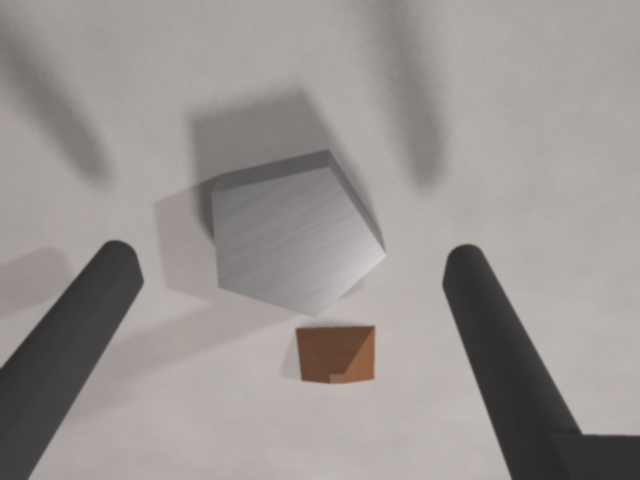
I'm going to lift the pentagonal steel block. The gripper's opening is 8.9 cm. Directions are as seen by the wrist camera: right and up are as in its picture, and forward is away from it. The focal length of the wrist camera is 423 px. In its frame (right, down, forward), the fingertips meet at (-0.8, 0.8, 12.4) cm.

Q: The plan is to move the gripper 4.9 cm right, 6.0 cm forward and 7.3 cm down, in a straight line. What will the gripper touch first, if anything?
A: Nothing

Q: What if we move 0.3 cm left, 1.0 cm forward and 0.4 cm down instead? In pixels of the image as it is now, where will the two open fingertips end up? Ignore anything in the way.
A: (144, 276) and (424, 279)

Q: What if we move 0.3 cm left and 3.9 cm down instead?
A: (129, 398) and (432, 403)

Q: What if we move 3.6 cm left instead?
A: (17, 266) and (319, 270)
